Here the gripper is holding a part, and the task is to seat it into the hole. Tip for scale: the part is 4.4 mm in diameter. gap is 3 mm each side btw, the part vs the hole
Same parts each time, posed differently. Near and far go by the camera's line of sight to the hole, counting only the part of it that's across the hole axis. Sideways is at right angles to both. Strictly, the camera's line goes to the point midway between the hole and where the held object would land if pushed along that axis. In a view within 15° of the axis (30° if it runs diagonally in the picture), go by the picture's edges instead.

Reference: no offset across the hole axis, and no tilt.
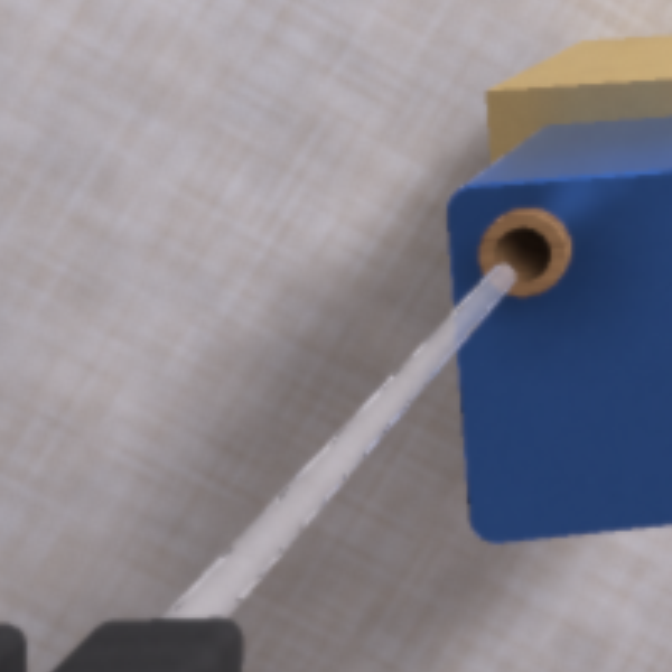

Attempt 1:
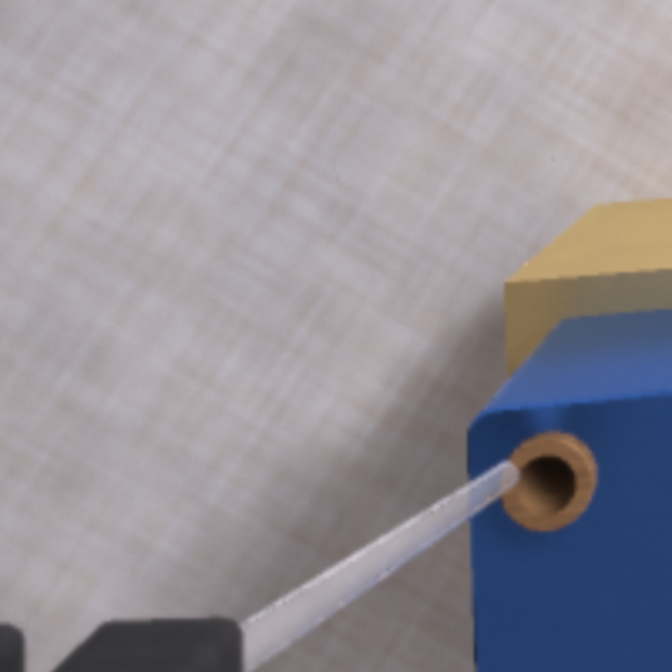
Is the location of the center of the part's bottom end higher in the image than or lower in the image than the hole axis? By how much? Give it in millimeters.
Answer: higher, 5 mm
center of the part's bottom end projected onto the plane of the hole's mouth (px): (516, 460)
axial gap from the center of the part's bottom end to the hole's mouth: 6 mm

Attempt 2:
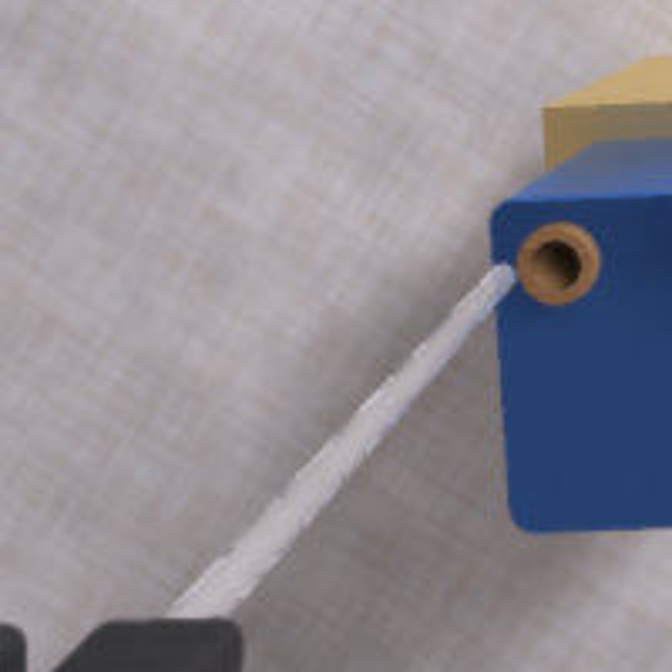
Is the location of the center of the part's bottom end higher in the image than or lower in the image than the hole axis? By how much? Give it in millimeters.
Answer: higher, 7 mm
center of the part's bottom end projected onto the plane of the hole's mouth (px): (557, 231)
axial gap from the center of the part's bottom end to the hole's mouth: 24 mm

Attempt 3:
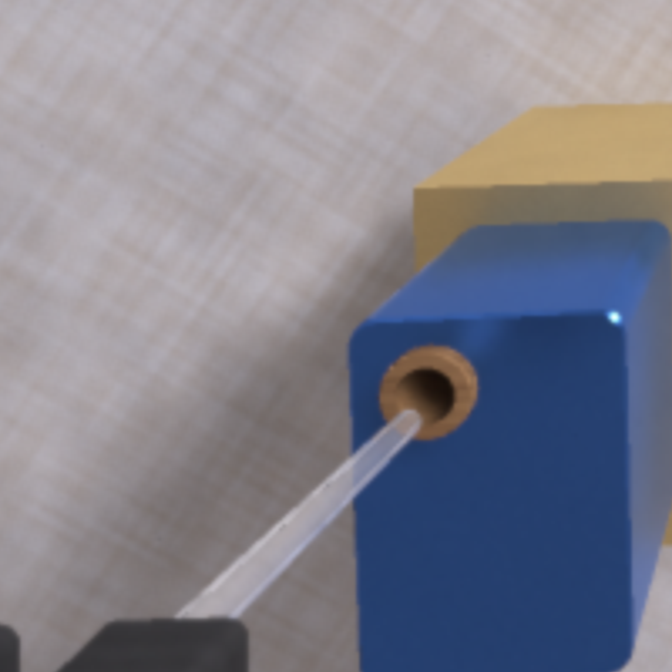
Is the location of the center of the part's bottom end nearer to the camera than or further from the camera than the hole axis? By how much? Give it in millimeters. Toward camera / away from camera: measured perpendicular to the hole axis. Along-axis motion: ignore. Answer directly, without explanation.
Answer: further, 1 mm
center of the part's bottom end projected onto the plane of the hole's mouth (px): (424, 402)
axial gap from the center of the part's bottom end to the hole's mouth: 7 mm

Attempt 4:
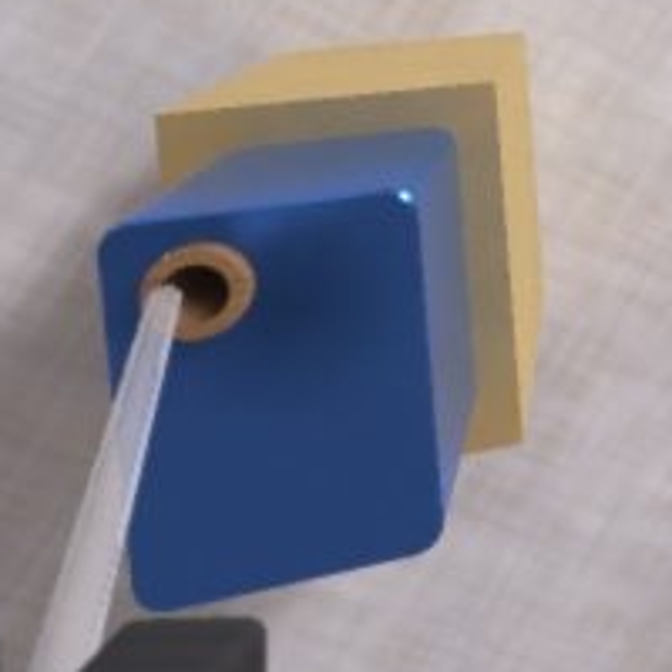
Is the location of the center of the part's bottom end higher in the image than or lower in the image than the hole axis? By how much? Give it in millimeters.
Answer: higher, 4 mm
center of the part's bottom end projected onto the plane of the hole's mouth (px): (192, 273)
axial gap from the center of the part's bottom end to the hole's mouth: 11 mm

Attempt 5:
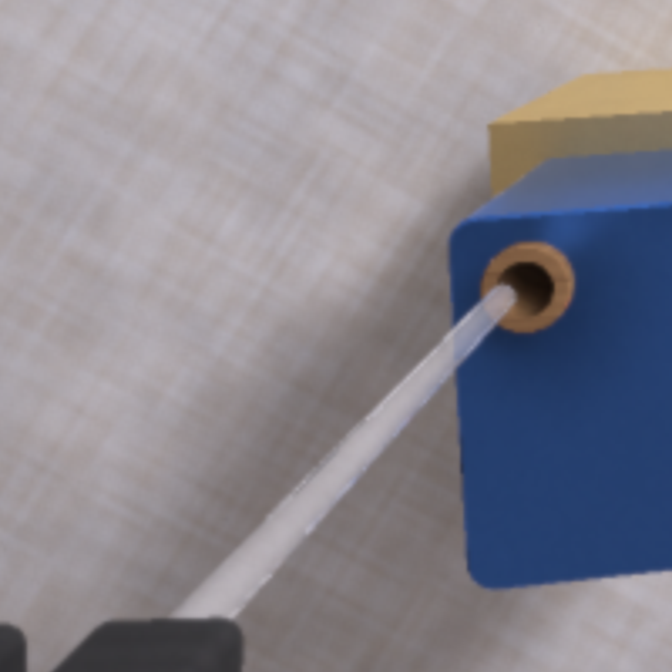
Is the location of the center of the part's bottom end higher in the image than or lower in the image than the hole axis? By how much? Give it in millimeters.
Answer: higher, 1 mm
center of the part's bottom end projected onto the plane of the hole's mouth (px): (517, 282)
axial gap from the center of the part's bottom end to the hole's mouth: 8 mm

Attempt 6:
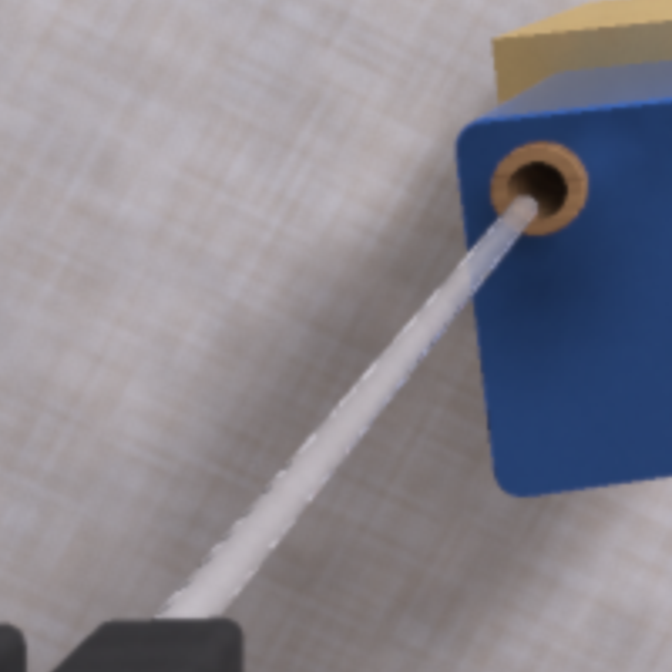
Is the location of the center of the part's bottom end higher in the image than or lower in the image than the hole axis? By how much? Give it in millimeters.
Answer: lower, 3 mm
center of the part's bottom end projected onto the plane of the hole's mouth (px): (527, 205)
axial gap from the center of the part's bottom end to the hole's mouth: 1 mm

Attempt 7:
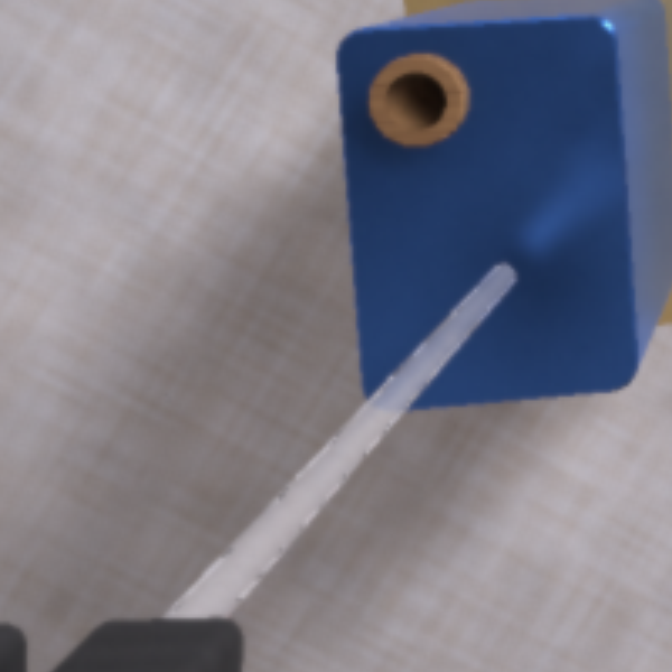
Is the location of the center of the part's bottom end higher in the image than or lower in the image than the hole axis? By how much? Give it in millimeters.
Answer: lower, 31 mm
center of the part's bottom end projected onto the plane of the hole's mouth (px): (508, 271)
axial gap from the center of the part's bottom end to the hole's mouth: 3 mm
